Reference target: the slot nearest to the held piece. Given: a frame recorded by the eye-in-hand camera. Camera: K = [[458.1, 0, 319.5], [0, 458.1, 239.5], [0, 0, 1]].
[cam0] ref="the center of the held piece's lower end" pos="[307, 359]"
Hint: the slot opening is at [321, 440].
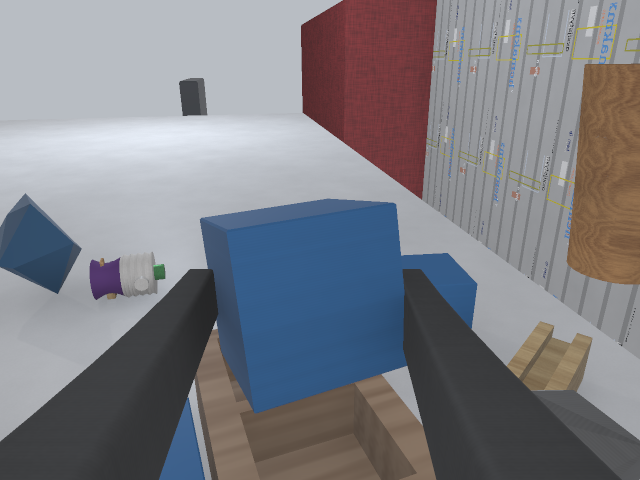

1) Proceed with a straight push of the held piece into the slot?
No. Swing the held piece's rear end 6° right and 12° closer to the camera, pivoting on its bottom. Turn it 2° clockwise, as seen from its rear end. Shift the held piece 3.2 mm right and 1.6 mm farther from the camera. Then guide it straight in.
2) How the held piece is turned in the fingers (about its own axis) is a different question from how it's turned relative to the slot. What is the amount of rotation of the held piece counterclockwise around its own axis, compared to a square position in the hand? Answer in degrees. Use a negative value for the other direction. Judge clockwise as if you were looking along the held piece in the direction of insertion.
22
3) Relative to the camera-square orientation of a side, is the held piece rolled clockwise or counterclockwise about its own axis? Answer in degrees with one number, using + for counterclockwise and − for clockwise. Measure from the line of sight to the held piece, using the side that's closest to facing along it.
18
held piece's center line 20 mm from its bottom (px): [297, 281]
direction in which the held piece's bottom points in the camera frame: [0.12, 0.98, 0.16]
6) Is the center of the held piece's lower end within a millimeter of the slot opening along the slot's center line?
no
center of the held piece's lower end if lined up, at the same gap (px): [320, 355]
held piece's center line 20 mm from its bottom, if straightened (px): [306, 286]
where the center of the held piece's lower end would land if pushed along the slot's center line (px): [309, 445]
